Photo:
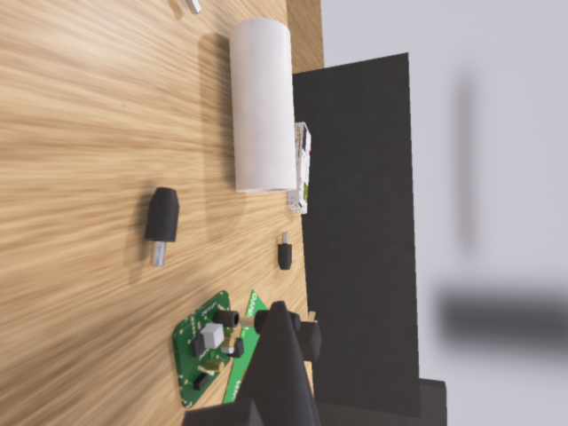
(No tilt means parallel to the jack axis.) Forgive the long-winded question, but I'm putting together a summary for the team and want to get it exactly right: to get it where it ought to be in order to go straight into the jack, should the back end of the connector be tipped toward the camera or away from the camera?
Away

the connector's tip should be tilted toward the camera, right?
yes

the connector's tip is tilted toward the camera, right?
no

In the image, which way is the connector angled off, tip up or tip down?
Tip down

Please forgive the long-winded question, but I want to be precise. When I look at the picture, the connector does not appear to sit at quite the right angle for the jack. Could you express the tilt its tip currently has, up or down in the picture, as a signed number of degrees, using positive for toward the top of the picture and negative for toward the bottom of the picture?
-4°

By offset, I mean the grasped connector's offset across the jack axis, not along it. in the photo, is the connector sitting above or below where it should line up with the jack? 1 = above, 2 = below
2

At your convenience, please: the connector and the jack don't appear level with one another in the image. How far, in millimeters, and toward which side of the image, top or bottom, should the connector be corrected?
Toward the top, 1 mm
